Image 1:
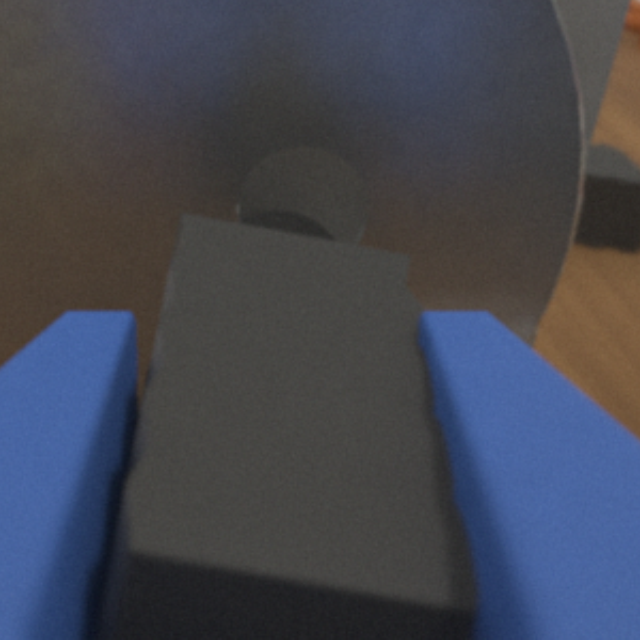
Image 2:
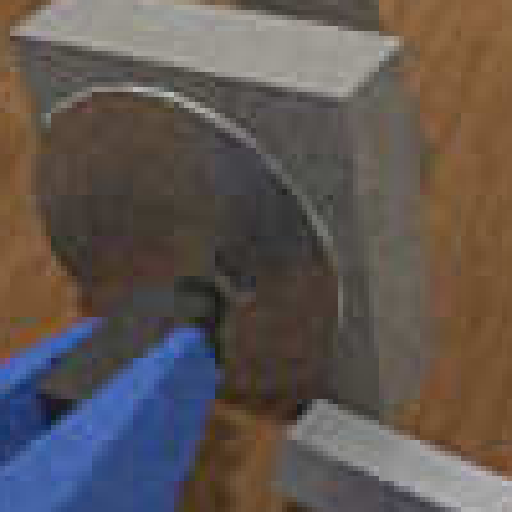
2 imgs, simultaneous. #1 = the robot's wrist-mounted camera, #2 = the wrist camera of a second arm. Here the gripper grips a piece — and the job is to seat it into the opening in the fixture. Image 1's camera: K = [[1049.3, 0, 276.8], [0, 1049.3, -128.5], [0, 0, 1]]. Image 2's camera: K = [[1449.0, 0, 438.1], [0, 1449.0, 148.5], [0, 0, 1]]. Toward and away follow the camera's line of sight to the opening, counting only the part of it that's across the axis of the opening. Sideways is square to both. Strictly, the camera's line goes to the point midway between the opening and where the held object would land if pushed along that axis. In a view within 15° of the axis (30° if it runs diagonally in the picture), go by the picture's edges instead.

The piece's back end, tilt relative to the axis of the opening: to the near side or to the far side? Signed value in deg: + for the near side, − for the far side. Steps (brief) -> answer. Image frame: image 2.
If it were straight, the piece would be seen about 53° from end-on
It's seen about 54° from end-on
Its back end leans 54 - 53 = 1° to the far side, so its tip points to the near side
=> -1
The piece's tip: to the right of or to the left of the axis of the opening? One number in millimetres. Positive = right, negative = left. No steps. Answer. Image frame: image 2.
0.0
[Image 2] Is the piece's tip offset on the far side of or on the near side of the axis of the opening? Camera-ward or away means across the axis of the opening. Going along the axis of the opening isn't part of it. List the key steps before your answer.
Image 2: tip at (203, 298), opening at (232, 269)
Image 1: tip at (276, 272), opening at (303, 209)
Let g be the gap along the axis, d the offset away from image 2's camera, and s the offset to the right in image 2
s ≈ 0.0 mm
In image 2 it looks 7.3 mm out along the axis: 0.78 g + 0.62 d = 7.3
In image 1 it looks -2.3 mm across the axis (right is positive): -0.84 d + 0.55 s = -2.3
Solving: g = 7.2 mm, d = 2.7 mm
=> far side
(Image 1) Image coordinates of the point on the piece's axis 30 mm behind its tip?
(276, 601)
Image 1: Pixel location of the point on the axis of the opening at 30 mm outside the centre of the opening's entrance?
(316, 462)
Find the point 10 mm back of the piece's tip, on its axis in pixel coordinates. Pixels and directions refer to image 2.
(171, 332)
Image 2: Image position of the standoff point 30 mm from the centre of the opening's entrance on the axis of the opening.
(134, 372)
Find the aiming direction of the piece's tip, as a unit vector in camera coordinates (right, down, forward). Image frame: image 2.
[0.44, -0.52, 0.73]
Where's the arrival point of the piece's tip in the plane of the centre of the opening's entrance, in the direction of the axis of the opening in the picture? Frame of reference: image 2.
(225, 275)
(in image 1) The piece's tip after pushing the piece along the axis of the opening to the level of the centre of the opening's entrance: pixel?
(276, 227)
